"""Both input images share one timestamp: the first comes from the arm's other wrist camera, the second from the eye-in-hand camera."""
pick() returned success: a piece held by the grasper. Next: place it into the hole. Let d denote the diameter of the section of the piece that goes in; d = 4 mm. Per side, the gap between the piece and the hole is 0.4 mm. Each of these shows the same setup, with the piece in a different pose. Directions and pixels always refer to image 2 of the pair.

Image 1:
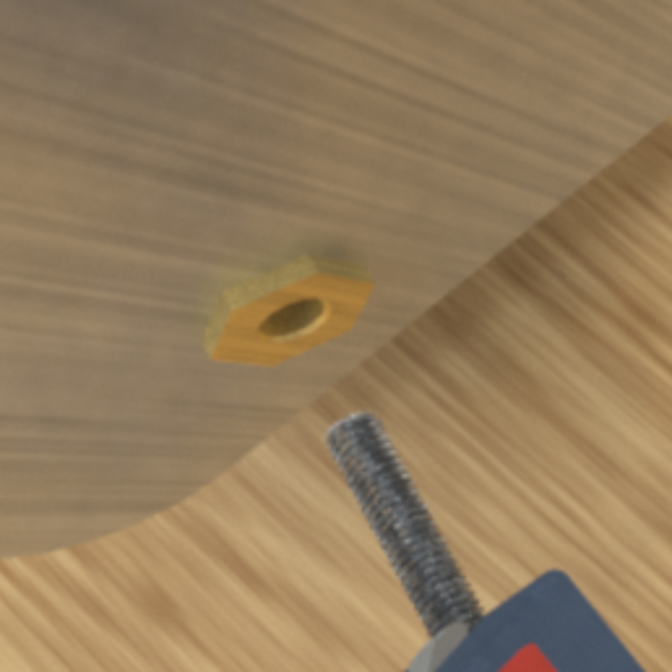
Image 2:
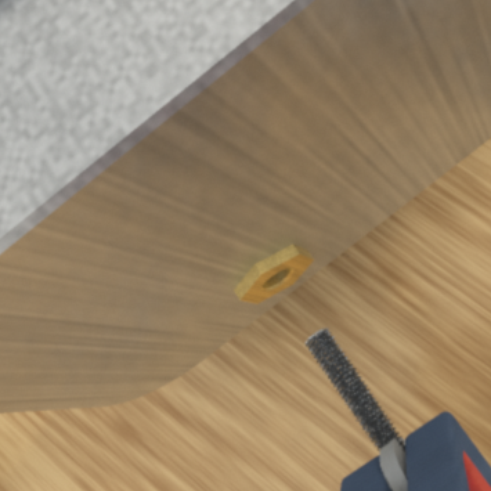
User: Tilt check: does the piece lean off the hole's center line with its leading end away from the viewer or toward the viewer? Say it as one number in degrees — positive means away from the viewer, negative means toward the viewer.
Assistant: 0
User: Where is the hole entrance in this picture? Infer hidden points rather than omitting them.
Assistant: [278, 279]
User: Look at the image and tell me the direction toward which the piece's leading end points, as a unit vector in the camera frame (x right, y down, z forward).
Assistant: [-0.57, -0.77, 0.29]

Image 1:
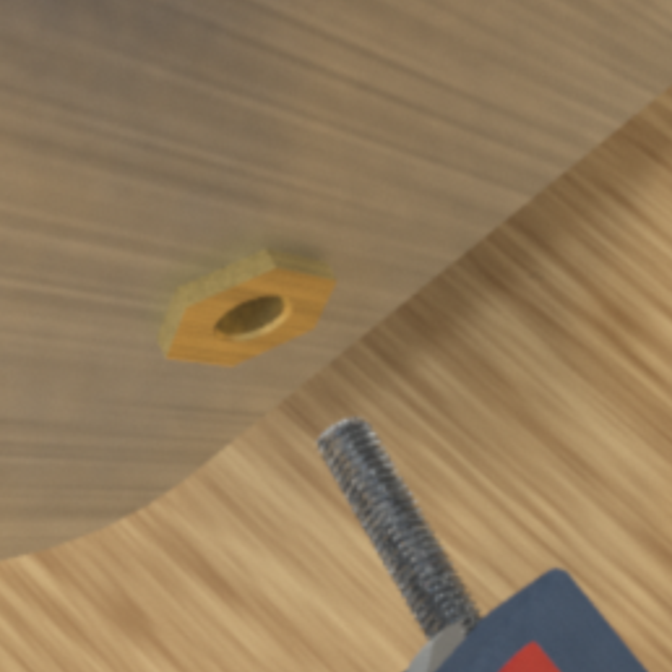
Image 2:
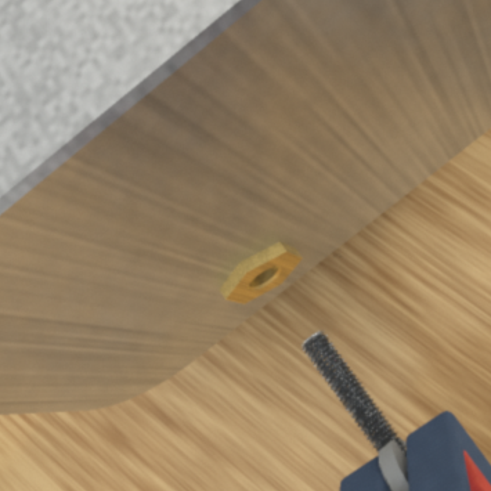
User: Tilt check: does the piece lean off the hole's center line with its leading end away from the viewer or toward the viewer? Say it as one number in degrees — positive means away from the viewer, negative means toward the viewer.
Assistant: -1
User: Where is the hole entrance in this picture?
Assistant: [265, 278]
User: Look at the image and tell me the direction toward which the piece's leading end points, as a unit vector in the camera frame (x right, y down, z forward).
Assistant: [-0.60, -0.75, 0.28]
